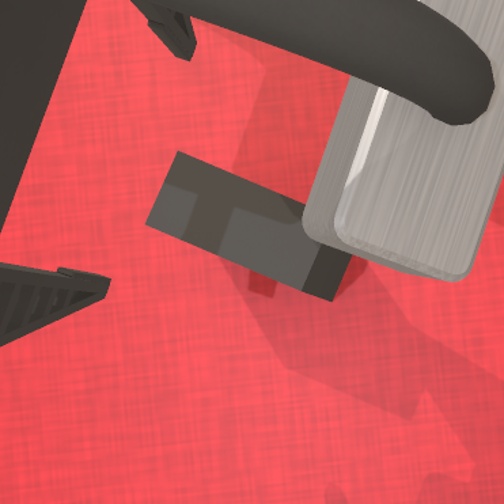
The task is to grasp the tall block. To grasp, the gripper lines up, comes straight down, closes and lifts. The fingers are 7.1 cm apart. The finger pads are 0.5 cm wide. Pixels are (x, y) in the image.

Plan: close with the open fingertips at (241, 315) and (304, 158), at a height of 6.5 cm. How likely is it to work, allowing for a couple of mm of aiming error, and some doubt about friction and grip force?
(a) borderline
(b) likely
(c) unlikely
b
